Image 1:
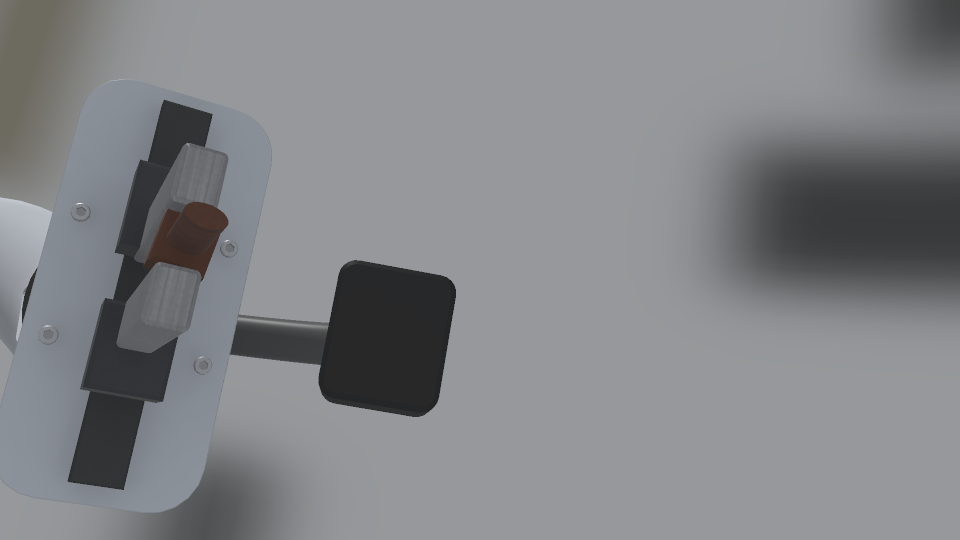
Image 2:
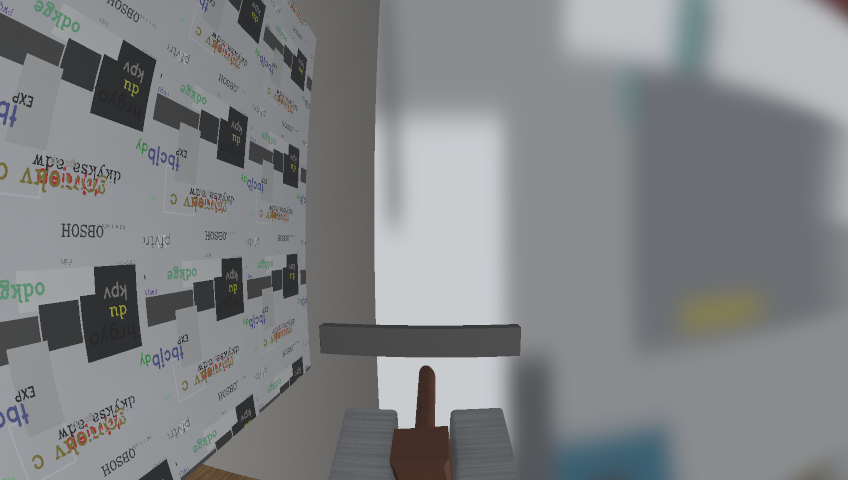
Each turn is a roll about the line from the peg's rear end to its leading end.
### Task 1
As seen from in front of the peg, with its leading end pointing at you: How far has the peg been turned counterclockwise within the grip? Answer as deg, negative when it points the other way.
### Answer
-8

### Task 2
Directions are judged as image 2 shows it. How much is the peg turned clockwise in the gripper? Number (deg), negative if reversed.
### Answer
-8

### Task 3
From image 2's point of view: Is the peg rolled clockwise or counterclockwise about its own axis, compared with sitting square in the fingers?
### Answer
counterclockwise

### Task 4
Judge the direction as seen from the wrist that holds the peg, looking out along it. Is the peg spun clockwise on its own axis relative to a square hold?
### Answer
no
